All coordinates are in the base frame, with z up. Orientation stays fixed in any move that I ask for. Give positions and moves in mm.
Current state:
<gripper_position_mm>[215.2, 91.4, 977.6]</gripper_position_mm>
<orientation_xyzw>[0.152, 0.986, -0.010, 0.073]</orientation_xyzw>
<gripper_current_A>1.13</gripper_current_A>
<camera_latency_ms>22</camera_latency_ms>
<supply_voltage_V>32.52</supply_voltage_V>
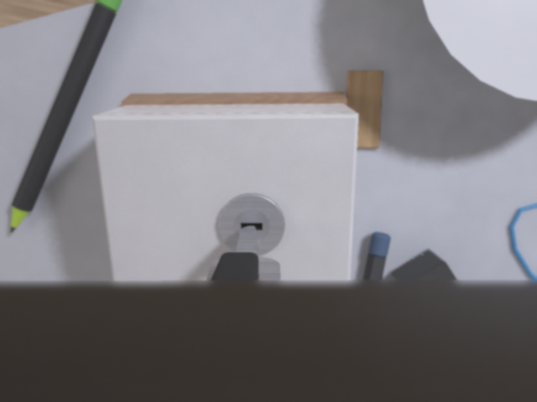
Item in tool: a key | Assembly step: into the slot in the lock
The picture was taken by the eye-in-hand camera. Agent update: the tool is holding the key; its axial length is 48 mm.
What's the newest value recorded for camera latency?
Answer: 22 ms
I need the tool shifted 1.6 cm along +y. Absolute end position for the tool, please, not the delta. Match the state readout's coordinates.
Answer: [215.2, 107.4, 977.6]
